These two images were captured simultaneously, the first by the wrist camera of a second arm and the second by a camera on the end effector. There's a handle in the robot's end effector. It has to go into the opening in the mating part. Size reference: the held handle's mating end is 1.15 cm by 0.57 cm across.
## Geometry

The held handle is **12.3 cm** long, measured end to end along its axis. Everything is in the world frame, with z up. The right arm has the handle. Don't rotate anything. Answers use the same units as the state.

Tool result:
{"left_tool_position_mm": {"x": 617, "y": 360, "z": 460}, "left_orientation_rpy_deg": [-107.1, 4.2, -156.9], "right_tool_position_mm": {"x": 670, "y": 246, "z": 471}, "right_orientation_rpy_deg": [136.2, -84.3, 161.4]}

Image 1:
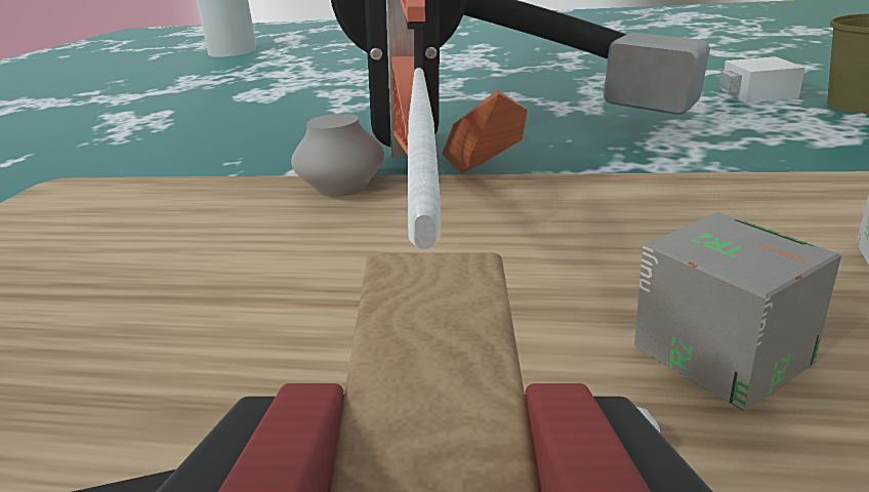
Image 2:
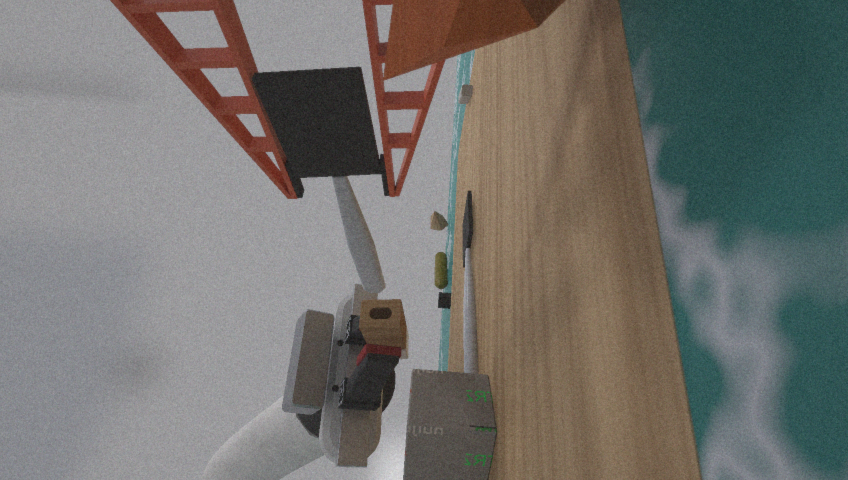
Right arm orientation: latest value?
[136.2, -84.3, 161.4]
